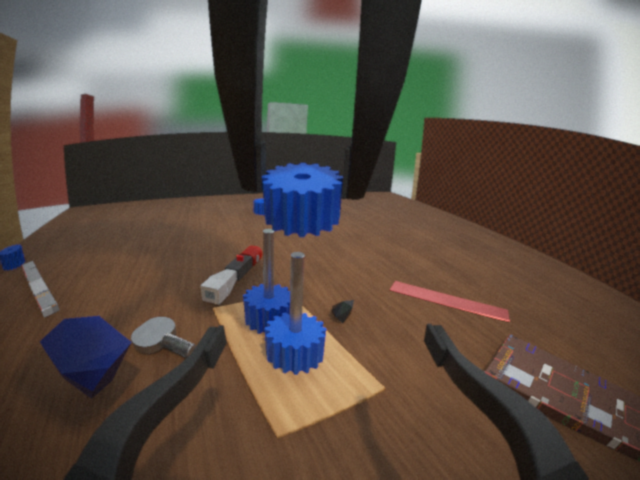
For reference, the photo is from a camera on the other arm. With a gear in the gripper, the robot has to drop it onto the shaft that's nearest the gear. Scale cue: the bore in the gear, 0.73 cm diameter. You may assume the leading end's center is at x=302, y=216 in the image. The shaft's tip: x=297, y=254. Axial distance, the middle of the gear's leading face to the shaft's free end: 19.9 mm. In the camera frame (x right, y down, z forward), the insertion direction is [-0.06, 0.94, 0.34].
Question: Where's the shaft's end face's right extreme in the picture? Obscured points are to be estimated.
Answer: x=304, y=254
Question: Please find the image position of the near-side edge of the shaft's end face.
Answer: x=297, y=256
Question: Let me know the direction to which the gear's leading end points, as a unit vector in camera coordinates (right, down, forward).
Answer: [-0.04, 0.82, 0.57]
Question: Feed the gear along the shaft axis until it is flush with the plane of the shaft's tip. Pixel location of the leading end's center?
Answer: x=300, y=256
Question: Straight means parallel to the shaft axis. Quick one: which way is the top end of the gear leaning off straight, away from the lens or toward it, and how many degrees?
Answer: Toward the lens, 14°
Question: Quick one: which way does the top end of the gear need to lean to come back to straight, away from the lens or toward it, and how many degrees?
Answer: Away from the lens, 14°
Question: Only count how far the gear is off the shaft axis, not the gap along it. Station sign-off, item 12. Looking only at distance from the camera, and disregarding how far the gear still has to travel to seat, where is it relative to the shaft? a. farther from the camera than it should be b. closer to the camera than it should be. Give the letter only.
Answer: b
